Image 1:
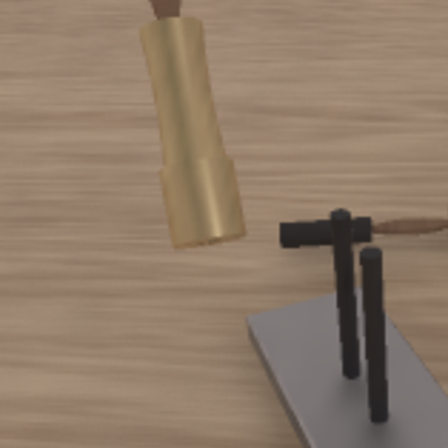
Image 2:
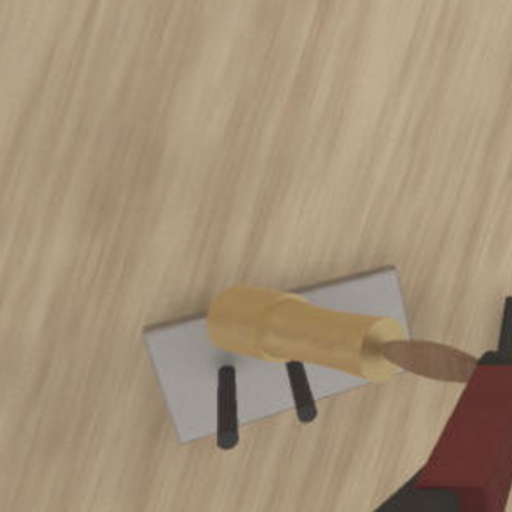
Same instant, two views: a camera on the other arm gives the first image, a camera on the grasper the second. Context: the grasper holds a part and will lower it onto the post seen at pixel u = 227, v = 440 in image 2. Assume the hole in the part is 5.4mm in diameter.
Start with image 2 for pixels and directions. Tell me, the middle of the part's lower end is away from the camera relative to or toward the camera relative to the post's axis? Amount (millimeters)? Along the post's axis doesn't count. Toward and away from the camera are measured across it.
Toward, 35.0 mm

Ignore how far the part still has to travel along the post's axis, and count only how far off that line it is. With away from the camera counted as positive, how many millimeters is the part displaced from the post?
-35.0 mm

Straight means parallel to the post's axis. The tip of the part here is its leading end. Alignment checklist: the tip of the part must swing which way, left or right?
right

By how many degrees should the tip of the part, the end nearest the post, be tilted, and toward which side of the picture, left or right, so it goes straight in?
34.7° to the right
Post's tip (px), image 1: (370, 252)
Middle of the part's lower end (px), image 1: (210, 242)
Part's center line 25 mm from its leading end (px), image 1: (189, 130)
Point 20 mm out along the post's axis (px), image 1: (366, 171)
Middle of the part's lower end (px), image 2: (237, 317)
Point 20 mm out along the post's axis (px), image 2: (228, 478)
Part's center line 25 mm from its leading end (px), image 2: (310, 333)
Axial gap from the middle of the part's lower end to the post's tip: 6.1 mm
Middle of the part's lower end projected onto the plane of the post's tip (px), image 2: (237, 310)
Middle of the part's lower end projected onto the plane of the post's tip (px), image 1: (214, 266)

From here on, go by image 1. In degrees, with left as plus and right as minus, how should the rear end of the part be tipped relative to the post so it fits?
-3.8°

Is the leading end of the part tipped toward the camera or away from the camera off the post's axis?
Toward
